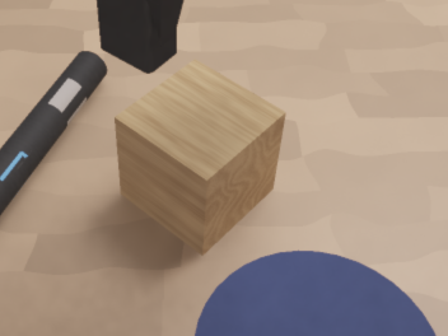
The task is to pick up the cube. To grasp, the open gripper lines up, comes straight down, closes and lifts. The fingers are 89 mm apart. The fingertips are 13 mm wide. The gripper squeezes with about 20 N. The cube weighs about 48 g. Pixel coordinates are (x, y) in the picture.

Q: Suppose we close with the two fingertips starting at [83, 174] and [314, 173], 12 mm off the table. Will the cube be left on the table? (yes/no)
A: no
